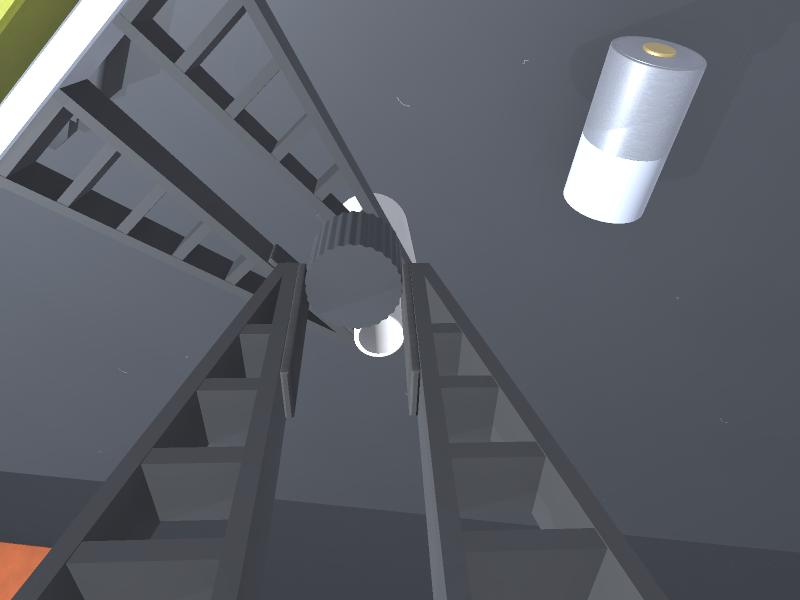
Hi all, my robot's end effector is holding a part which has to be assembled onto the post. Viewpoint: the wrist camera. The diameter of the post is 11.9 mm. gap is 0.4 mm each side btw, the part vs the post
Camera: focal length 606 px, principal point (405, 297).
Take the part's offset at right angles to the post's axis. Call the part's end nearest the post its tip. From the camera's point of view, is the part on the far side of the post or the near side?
The near side
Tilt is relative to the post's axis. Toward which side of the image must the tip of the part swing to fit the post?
Left
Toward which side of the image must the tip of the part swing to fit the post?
Left
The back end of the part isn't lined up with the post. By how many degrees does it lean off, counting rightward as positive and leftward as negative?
-3°
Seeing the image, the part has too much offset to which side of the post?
The left
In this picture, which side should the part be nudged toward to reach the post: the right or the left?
It should be nudged toward the right.
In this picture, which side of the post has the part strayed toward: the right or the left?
It has strayed toward the left.
